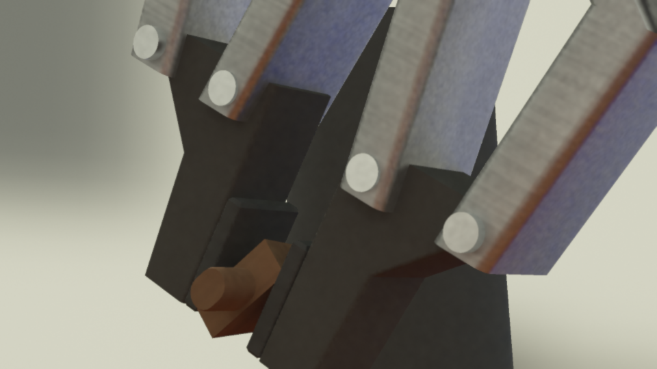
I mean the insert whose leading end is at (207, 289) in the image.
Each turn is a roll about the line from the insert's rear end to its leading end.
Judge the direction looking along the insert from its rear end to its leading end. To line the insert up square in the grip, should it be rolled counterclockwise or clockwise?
Clockwise
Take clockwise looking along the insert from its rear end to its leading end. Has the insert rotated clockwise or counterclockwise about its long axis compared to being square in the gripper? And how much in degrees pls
26 degrees counterclockwise
